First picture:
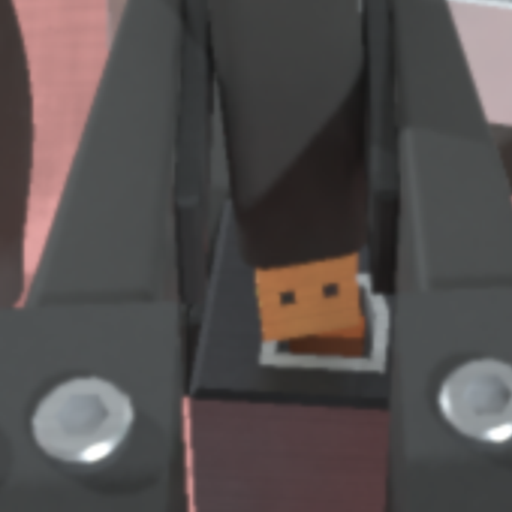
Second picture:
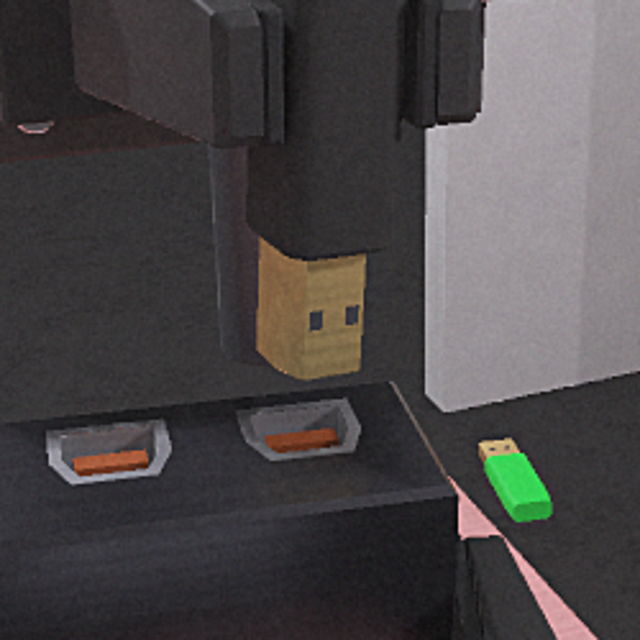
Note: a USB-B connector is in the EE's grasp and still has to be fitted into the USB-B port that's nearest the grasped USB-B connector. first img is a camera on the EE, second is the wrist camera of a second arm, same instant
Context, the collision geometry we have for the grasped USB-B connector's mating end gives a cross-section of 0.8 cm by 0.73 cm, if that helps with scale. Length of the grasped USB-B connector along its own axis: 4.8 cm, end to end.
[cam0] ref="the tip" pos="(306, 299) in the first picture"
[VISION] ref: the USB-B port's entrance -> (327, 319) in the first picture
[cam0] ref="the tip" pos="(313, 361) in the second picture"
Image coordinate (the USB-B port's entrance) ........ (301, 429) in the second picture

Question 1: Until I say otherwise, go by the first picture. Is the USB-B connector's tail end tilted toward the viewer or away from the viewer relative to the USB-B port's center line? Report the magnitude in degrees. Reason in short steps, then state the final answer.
Tip at (306, 299)
30 mm back along its center line: (286, 56)
If it were straight, that would be at (310, 49)
The difference has a component of 5.9 px toward the viewer
At about 9.68 px/mm, that's 5.9 / 9.68 = 0.6 mm
Its tail end leans asin(0.6 / 30) = 1° that way, so its tip points away from the viewer
So: toward, 1°

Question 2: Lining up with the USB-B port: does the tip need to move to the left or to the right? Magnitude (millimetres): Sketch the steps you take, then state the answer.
Tip at (306, 299), USB-B port at (327, 319)
Gap along the axis ≈ 5.6 mm
Pushed straight in, it lands at (306, 339)
Its miss has a component of 21.1 px to the left
Scale that way ≈ 11.52 px/mm
Offset = 21.1 / 11.52 = 1.8 mm
So: right, 1.8 mm

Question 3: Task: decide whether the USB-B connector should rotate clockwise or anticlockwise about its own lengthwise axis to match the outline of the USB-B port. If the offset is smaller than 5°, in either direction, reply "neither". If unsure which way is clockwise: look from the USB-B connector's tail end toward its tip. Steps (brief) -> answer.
Across its tip, its midline runs from (259, 307) to (353, 291)
Matched to the USB-B port, that would run from (259, 298) to (353, 300)
So it's rolled about 14° anticlockwise
So: clockwise

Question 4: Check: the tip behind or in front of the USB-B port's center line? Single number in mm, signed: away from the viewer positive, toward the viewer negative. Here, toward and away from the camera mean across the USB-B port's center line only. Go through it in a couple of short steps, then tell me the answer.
The first picture: tip at (306, 299), USB-B port at (327, 319)
The second picture: tip at (313, 361), USB-B port at (301, 429)
Let g be the gap along the axis, d the offset away from the first picture's camera, and s the offset to the right in the first picture
s ≈ -1.8 mm
In the first picture it looks 1.6 mm out along the axis: 0.59 g + 0.81 d + 0.01 s = 1.6
In the second picture it looks 6.1 mm out along the axis: 0.88 g - 0.46 d - 0.13 s = 6.1
Solving: g = 5.6 mm, d = -2.1 mm
So: -2.1

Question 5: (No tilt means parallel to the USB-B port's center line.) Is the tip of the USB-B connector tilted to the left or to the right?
The tip is tilted to the right.
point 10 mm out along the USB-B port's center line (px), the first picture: (329, 246)
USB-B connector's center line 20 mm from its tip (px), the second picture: (322, 148)
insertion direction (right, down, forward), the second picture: [-0.01, 0.91, 0.41]
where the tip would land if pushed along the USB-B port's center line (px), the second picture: (314, 416)
